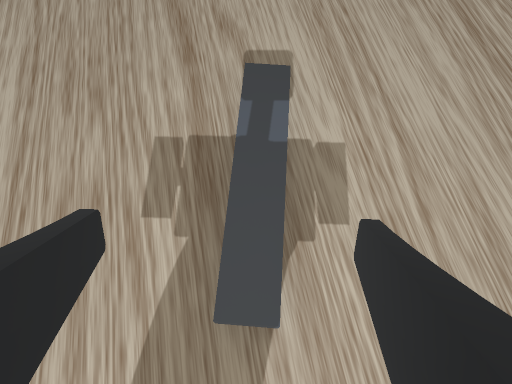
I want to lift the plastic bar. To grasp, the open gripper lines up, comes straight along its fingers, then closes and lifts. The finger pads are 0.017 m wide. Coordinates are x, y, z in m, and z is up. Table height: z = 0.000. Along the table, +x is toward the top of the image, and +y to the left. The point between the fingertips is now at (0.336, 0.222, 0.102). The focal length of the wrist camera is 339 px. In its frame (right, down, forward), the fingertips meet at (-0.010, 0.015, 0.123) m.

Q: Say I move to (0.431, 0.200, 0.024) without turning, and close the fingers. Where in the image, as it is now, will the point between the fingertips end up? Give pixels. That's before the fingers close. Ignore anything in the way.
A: (272, 139)

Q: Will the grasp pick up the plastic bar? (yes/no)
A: no

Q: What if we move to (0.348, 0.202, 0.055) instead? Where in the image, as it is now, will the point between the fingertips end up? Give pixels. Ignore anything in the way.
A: (275, 240)

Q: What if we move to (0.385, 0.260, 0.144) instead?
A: (105, 40)
